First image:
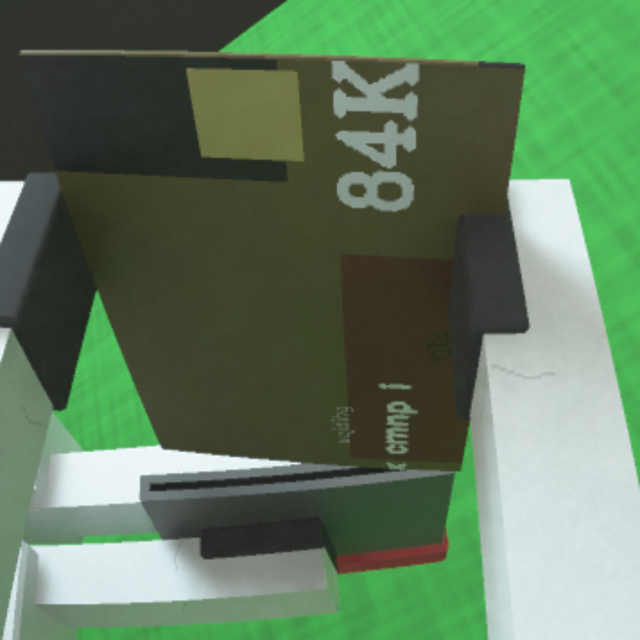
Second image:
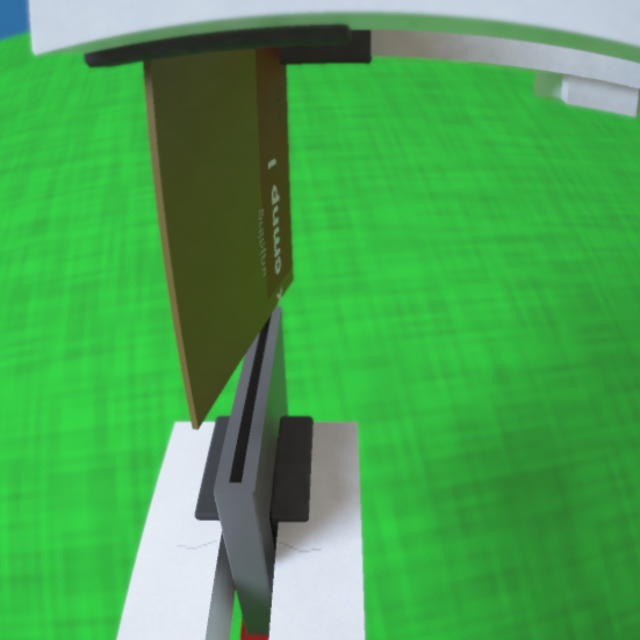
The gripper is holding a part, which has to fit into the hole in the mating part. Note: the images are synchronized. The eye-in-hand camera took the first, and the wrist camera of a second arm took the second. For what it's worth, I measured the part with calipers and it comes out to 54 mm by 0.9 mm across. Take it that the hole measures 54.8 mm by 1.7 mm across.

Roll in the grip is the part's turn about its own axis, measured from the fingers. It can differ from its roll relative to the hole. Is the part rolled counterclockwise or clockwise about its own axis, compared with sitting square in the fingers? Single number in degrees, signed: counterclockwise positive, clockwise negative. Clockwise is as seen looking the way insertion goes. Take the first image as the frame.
-4

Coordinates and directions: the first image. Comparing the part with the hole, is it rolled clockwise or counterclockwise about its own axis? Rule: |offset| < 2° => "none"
Clockwise

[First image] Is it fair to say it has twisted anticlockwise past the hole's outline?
No
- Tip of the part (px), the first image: (308, 461)
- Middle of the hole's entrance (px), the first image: (295, 477)
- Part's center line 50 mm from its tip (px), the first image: (284, 283)
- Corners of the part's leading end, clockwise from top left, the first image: (170, 446), (453, 467), (452, 471), (169, 450)
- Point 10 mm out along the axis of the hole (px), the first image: (291, 452)
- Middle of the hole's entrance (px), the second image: (255, 375)
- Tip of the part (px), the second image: (254, 337)
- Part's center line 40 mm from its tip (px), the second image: (238, 98)
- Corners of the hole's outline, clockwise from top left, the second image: (264, 311), (272, 311), (242, 479), (229, 479)
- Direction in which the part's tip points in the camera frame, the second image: [0.00, 0.81, 0.58]
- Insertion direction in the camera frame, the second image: [0.00, 0.81, 0.58]
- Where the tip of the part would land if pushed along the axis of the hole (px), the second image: (257, 367)
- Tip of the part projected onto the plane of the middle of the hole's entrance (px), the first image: (310, 476)
